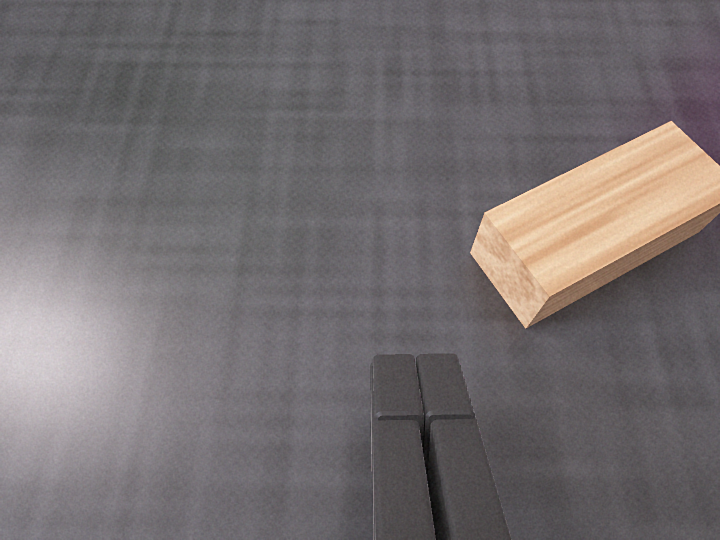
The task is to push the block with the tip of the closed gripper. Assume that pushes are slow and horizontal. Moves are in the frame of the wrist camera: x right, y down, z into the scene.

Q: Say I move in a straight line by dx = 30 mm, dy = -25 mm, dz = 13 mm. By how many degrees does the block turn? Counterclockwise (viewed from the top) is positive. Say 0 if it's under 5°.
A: 0
